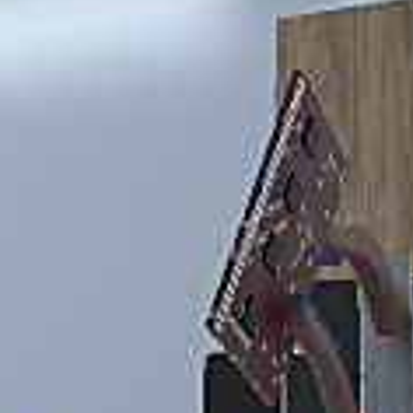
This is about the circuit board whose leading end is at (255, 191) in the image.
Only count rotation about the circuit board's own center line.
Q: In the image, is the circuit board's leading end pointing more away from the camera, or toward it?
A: toward
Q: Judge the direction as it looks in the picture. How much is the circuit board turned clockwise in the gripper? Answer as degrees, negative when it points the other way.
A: 15.1
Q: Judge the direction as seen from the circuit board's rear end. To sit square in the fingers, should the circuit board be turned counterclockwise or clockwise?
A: clockwise
